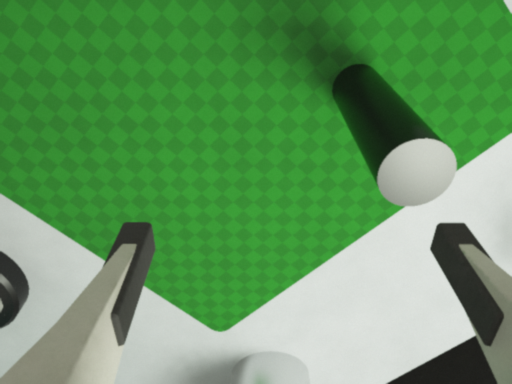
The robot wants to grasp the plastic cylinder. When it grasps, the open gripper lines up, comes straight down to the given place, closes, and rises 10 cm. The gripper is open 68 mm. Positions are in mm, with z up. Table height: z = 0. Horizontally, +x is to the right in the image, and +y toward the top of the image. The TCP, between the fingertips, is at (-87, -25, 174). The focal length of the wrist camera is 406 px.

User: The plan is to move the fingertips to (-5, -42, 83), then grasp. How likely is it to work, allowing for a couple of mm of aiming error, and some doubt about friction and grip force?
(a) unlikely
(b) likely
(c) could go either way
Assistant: a
